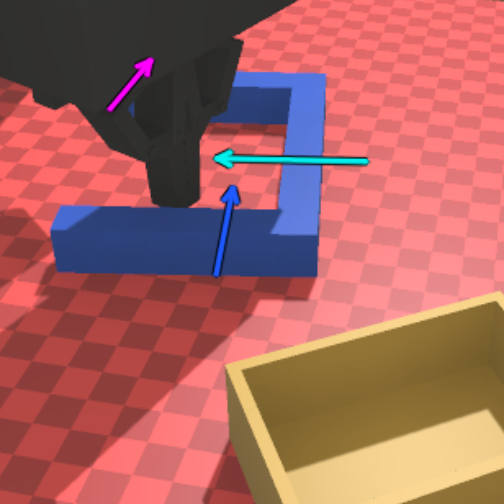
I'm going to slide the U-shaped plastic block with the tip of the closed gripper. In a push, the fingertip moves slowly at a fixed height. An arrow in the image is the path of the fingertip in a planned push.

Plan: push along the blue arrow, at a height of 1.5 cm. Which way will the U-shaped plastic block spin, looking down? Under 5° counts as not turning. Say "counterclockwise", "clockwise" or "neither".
neither

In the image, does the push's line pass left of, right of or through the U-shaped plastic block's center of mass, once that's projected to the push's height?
Through it

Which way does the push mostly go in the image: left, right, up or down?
up

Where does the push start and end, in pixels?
From (216, 274) to (232, 188)
